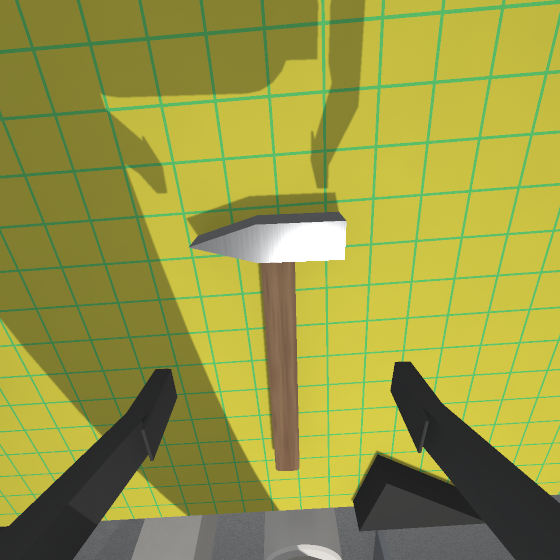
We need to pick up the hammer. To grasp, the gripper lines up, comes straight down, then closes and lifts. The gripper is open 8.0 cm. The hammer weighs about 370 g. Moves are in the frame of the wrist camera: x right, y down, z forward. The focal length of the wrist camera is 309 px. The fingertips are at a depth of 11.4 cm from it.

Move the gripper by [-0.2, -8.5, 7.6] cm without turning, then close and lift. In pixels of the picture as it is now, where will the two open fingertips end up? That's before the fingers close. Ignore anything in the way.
[213, 203] and [344, 199]

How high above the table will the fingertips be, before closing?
0.7 cm

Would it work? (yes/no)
no

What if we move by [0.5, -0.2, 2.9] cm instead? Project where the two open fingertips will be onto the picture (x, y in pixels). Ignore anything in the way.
[205, 358] and [379, 353]

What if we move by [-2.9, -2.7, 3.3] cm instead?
[136, 302] and [304, 297]
